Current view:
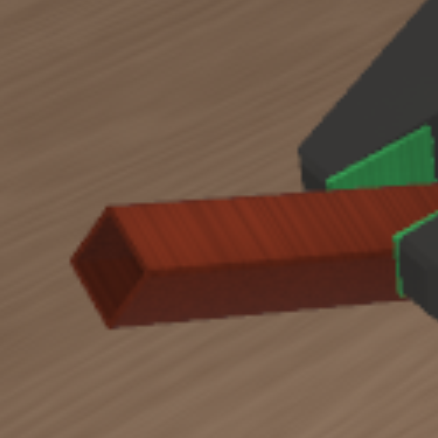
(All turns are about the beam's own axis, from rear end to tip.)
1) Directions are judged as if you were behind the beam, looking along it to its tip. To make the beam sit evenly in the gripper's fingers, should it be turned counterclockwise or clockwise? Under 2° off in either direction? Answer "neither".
Clockwise
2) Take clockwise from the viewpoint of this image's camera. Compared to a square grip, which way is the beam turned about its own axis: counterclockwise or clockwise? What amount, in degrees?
Clockwise, 18.3°
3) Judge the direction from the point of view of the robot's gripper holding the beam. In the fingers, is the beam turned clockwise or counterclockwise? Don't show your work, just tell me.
Counterclockwise
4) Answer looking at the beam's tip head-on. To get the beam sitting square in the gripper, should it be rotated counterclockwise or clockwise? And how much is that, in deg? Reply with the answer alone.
Counterclockwise, 18.3°
